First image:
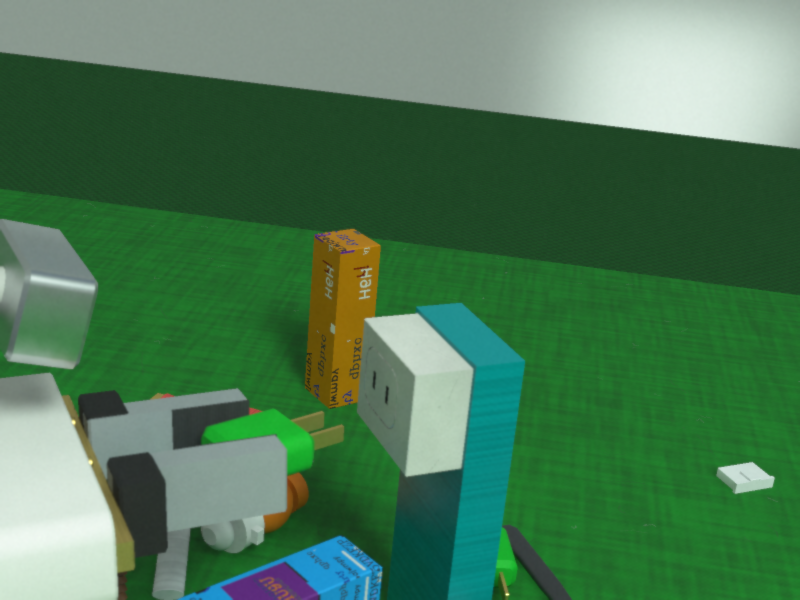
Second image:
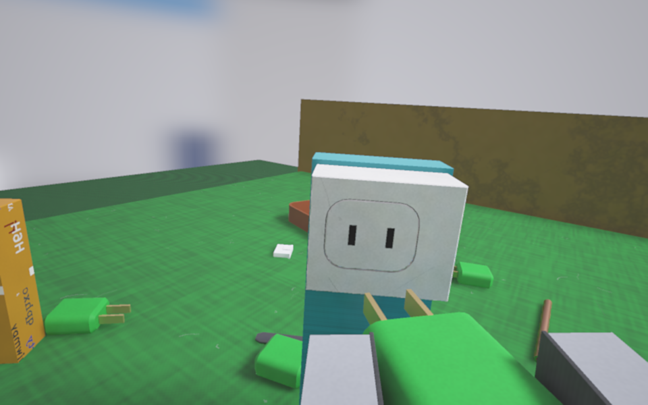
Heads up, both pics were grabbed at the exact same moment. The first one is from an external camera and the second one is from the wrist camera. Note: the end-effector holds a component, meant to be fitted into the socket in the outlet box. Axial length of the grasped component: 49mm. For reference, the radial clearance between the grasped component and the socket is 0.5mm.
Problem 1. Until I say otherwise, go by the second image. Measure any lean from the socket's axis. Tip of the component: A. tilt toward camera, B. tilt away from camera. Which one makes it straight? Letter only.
B
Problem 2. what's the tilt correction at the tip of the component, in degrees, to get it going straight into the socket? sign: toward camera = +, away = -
-5°
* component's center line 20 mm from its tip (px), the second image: x=419, y=345
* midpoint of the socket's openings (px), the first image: x=380, y=387
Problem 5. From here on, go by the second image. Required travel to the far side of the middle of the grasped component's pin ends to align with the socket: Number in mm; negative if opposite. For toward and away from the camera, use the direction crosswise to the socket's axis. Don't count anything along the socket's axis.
-12.3
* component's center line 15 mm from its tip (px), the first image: x=299, y=435
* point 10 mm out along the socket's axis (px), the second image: x=373, y=248
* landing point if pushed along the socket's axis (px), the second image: x=379, y=269
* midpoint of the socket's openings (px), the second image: x=371, y=236
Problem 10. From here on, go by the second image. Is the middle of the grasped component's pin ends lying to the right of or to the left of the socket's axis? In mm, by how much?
0.4 mm right
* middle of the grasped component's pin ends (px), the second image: x=386, y=300
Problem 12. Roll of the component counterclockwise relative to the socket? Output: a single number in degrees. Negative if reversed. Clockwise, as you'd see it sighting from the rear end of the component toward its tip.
2
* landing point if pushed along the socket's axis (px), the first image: x=382, y=419
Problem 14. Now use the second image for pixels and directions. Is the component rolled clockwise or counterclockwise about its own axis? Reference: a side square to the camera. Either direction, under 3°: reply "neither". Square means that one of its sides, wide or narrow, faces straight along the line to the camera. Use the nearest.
clockwise
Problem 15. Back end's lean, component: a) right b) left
a
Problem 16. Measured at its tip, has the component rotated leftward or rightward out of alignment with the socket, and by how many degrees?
Leftward, 15°
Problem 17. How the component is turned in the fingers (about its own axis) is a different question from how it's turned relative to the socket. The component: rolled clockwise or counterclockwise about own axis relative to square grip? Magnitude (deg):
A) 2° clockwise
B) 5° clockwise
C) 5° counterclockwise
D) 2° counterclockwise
B
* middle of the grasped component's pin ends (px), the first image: x=333, y=425
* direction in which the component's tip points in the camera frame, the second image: [-0.21, -0.28, 0.94]
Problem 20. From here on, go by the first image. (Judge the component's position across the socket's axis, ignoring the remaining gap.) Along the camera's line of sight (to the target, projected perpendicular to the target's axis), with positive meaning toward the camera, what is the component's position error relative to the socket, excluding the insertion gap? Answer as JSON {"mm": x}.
{"mm": -2.3}
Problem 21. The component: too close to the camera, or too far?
Too far
